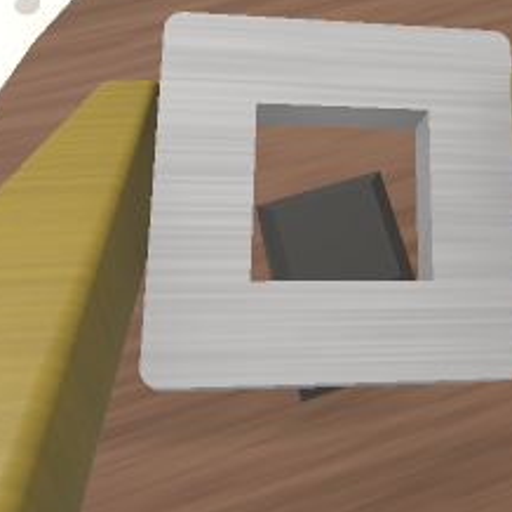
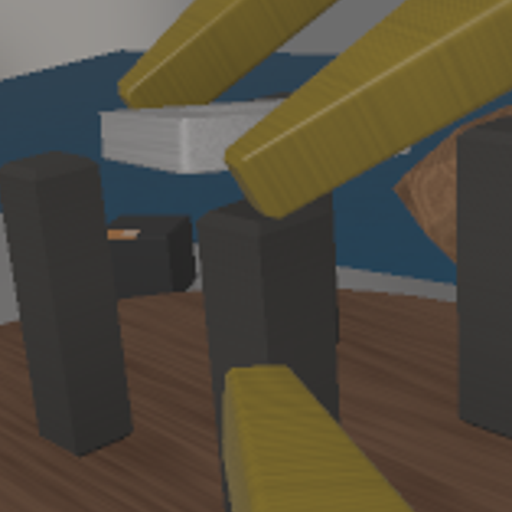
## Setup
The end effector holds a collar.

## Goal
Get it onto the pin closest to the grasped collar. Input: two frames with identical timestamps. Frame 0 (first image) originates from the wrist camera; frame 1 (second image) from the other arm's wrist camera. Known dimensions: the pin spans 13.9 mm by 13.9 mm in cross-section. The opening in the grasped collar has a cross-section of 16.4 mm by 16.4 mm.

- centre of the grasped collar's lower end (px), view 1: [335, 207]
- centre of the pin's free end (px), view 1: [336, 243]
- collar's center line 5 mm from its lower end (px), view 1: [341, 195]
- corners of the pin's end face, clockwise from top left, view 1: [272, 210], [371, 182], [401, 276], [300, 308]
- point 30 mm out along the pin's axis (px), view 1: [341, 136]
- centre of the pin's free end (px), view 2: [261, 206]
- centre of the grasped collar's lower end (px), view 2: [248, 156]
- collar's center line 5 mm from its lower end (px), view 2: [247, 120]
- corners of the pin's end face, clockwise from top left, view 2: [209, 210], [263, 193], [313, 203], [258, 221]
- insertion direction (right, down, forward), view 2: [0.10, 0.91, 0.40]
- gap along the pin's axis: 7.8 mm
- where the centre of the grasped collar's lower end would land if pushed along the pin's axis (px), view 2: [253, 209]
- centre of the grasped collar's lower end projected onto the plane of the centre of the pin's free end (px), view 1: [334, 229]

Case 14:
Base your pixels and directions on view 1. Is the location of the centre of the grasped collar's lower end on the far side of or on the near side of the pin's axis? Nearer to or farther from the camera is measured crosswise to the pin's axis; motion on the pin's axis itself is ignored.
far side

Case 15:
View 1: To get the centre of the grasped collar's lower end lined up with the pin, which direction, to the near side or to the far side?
near side

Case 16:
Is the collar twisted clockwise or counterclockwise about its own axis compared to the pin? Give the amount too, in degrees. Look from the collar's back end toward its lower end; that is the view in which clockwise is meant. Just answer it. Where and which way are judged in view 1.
clockwise, 16.3°

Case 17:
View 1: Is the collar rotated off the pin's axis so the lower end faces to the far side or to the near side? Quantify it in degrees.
far side, 5.3°

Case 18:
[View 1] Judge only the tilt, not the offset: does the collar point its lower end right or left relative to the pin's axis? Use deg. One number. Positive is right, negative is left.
-6.4

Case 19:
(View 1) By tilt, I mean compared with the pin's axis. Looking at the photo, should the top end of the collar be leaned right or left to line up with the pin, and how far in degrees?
Left, 6.4°
